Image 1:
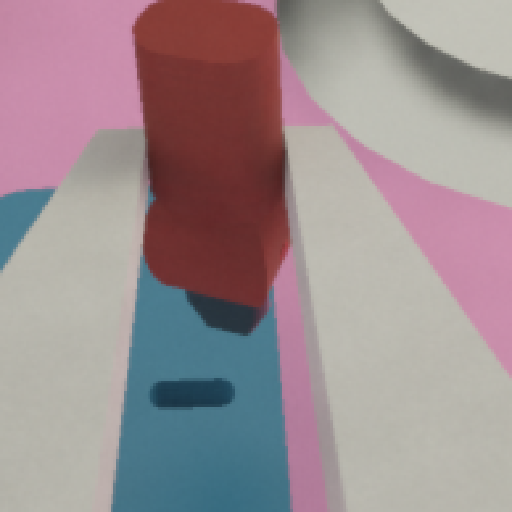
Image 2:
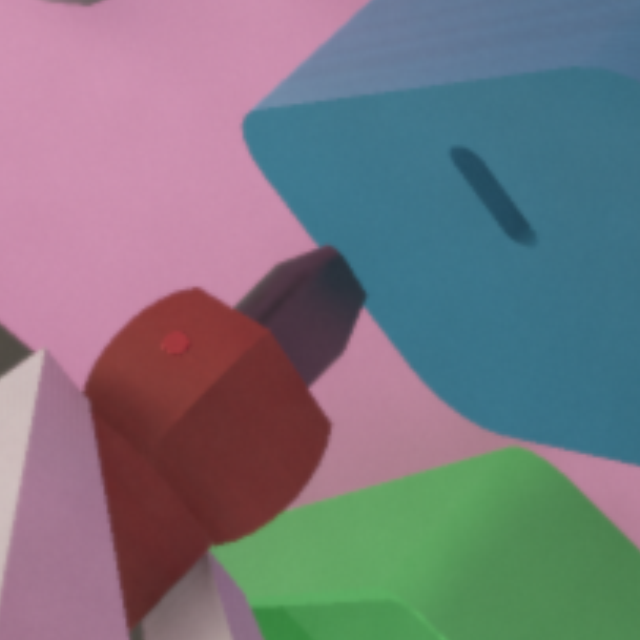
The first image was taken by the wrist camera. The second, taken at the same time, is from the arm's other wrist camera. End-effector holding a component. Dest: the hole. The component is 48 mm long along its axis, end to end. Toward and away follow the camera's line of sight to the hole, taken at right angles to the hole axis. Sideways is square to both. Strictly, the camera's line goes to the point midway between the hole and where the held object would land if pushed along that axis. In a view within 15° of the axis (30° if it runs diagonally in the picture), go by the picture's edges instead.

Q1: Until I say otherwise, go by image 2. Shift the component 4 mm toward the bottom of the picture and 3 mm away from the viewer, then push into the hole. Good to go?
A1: Not yet. Swing the component's back end 5.0° toward the viewer, pivoting on its tip. Turn it 22.9° anticlockwise, as seen from its back end. Then make that move, and slide it straight in.
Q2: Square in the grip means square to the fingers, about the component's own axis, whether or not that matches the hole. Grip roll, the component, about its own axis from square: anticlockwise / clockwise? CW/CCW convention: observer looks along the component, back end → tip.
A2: clockwise
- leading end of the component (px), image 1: (229, 324)
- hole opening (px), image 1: (192, 393)
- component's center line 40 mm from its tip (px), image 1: (209, 82)
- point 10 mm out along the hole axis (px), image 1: (190, 348)
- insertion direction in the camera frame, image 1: [-0.01, 0.81, 0.59]
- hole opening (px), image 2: (493, 197)
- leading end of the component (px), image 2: (346, 271)
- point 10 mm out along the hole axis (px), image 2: (419, 270)
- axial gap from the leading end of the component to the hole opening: 16 mm
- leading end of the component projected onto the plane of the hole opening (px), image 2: (468, 152)
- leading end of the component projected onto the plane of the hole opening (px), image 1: (229, 398)
